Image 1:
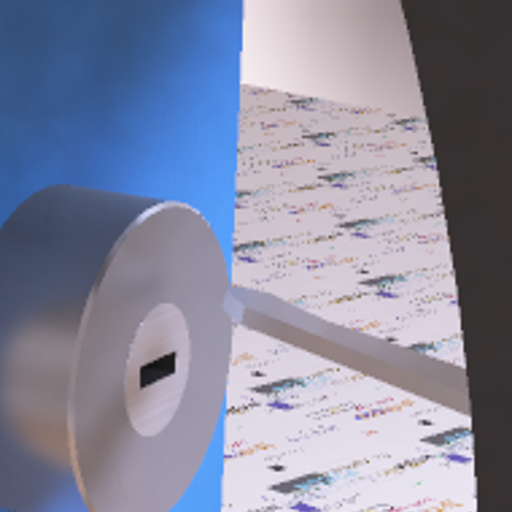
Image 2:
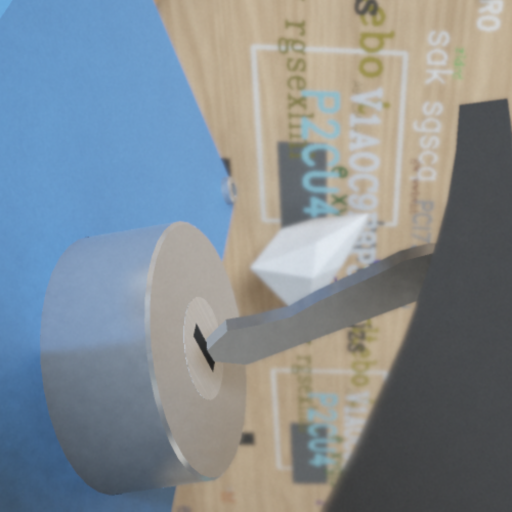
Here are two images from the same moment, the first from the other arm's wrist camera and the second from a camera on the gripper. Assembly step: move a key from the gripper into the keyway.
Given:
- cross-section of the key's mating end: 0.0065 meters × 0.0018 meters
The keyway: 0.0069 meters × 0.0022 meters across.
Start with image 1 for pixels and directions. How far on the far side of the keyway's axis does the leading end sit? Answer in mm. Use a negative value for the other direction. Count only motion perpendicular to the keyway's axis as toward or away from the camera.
4
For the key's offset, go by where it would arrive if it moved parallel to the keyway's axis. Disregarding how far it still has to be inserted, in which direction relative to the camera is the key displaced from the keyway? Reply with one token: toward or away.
away
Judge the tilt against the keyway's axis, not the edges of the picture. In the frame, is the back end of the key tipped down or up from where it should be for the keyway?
down
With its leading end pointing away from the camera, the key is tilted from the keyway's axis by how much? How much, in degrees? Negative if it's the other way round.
-7
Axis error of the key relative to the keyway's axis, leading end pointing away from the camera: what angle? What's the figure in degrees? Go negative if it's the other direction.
-7
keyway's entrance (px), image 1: (157, 369)
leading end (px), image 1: (228, 296)
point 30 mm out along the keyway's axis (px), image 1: (455, 425)
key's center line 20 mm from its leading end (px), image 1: (421, 373)
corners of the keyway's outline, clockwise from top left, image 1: (139, 366), (175, 350), (174, 372), (139, 389)
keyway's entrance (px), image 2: (204, 348)
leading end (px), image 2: (210, 350)
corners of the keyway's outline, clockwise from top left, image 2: (195, 322), (215, 359), (212, 373), (192, 336)
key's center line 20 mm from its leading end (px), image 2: (379, 286)
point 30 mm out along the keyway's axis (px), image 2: (448, 310)
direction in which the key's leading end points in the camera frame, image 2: [-0.94, 0.35, -0.03]
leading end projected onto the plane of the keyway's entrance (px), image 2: (176, 355)
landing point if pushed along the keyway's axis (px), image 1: (191, 290)
